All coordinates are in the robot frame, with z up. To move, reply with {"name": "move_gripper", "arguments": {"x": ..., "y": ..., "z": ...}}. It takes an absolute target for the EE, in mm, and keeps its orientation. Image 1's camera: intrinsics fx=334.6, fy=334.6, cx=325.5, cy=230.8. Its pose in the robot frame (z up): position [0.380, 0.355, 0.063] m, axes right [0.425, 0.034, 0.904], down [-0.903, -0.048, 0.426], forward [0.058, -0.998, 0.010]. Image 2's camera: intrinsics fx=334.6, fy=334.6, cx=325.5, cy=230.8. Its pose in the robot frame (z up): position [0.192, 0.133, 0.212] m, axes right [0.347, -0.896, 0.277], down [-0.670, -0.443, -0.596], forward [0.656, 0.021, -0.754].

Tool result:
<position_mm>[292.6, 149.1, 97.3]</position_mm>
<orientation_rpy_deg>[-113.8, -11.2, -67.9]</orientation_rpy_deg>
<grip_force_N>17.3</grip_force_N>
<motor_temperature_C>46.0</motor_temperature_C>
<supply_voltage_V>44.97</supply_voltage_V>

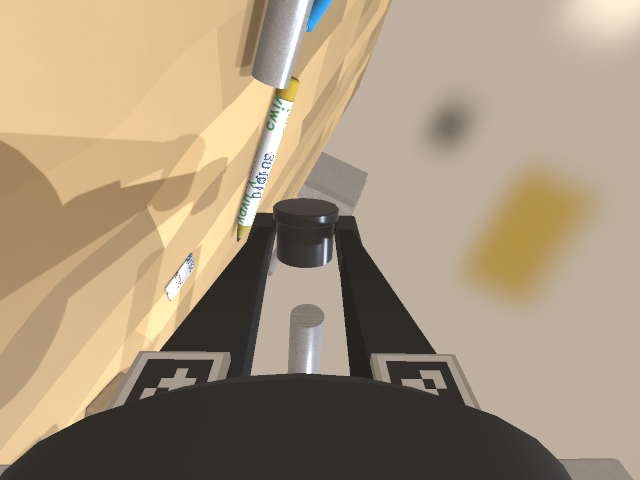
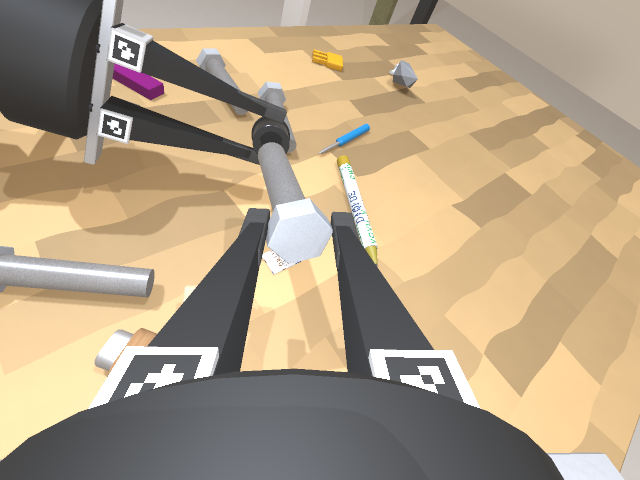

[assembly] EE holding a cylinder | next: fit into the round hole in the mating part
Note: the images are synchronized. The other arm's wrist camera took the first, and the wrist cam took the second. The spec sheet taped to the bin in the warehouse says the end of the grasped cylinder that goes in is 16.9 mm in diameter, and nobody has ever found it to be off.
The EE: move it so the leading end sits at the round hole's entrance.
{"name": "move_gripper", "arguments": {"x": 318.7, "y": 160.2, "z": 83.8}}
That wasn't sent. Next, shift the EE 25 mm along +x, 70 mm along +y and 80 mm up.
{"name": "move_gripper", "arguments": {"x": 317.6, "y": 219.1, "z": 177.3}}
